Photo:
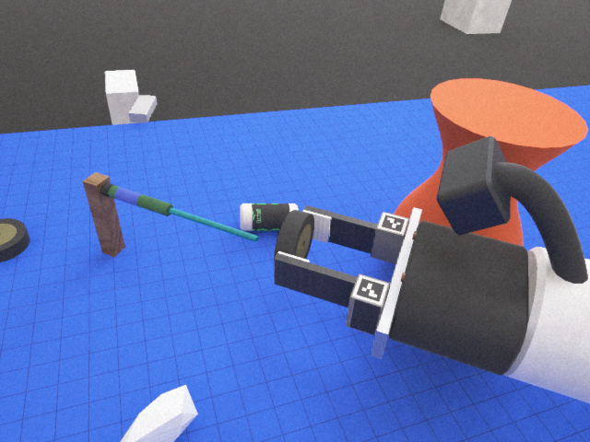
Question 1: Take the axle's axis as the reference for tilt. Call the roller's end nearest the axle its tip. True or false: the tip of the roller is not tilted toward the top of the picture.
True
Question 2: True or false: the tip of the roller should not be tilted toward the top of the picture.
False
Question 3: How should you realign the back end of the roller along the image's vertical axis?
Tilt it down
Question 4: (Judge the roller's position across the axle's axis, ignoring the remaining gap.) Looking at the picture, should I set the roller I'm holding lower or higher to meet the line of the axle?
lower
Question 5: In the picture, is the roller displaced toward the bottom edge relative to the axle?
No
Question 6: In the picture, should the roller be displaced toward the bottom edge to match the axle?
Yes
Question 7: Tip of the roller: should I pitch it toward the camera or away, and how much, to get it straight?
Toward, 2°
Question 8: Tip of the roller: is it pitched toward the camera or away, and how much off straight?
Away, 2°
